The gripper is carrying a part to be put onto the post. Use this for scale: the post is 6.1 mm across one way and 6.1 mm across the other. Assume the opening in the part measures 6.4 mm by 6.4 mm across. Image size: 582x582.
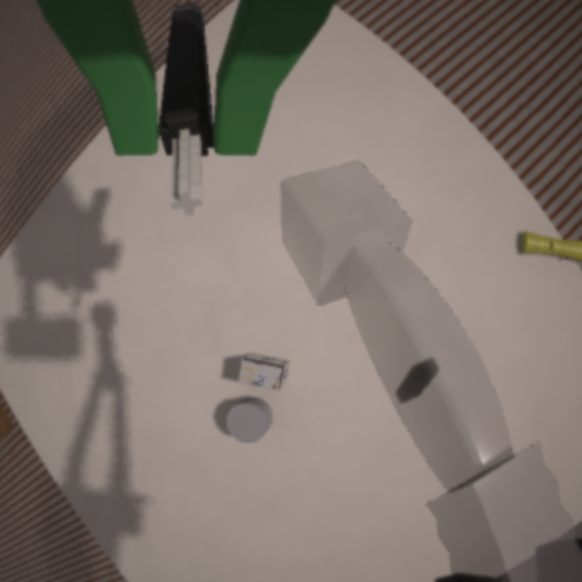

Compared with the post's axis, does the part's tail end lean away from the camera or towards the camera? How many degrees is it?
0°
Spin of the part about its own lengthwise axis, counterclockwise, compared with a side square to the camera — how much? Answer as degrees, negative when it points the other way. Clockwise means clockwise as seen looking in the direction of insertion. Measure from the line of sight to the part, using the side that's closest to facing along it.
-29
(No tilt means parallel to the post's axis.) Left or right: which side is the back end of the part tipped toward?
Right
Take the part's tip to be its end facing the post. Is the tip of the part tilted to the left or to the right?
The tip is tilted to the left.
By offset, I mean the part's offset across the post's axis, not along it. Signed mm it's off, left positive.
-25 mm
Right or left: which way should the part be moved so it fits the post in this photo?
left
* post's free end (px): [186, 204]
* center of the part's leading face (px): [320, 202]
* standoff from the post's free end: 2 mm
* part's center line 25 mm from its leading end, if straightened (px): [349, 315]
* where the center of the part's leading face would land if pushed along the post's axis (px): [317, 193]
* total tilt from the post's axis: 16°
